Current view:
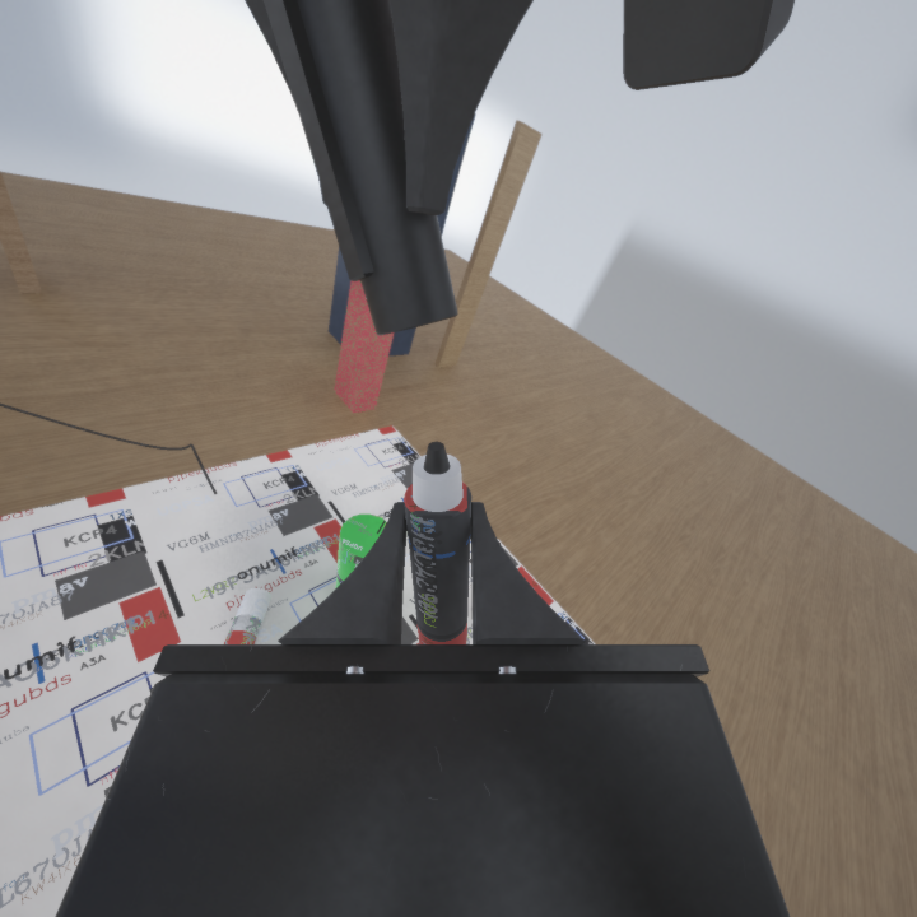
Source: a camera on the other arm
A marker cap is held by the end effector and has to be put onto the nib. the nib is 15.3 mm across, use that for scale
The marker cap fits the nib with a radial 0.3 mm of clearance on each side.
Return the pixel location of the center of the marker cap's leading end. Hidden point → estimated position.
(417, 325)
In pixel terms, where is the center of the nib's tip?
(436, 446)
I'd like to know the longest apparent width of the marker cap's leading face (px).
84 px
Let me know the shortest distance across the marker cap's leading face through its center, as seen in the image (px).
3 px
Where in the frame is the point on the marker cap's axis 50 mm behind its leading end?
(342, 30)
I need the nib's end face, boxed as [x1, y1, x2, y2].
[427, 441, 444, 450]
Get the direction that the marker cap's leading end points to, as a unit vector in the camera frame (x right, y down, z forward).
[0.23, 0.90, 0.37]
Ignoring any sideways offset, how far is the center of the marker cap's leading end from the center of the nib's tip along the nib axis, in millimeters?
32.9 mm
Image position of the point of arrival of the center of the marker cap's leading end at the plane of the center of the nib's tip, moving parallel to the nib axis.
(424, 447)
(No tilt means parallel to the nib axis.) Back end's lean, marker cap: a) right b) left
b
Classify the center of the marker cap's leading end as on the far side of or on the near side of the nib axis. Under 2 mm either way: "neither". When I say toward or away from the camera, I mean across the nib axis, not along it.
neither
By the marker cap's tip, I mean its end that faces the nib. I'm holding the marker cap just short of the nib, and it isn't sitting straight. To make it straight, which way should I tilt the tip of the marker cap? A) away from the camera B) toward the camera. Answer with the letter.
A
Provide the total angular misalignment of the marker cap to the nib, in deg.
18°
